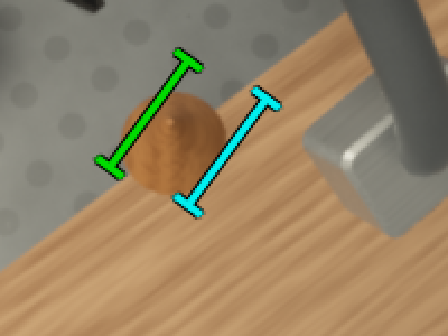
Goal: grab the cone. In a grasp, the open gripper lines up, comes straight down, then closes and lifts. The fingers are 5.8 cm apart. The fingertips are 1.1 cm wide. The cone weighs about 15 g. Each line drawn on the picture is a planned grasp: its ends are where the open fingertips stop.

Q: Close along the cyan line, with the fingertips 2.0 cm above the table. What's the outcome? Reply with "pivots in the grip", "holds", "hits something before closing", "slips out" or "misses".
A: misses
